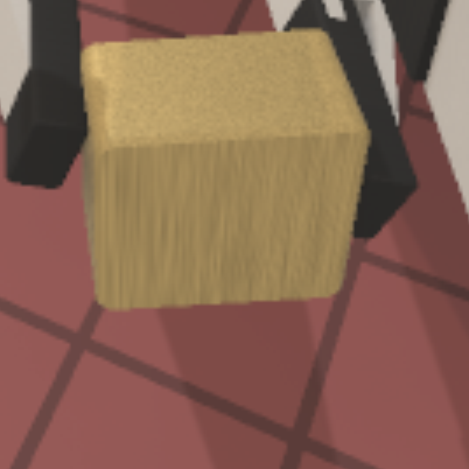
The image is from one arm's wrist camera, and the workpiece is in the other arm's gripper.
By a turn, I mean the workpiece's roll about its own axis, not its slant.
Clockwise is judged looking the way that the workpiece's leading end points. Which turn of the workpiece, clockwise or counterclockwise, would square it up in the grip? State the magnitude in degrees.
18° counterclockwise
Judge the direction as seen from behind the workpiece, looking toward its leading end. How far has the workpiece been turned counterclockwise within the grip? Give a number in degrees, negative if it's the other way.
-18
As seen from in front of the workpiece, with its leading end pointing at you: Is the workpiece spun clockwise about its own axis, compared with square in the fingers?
no
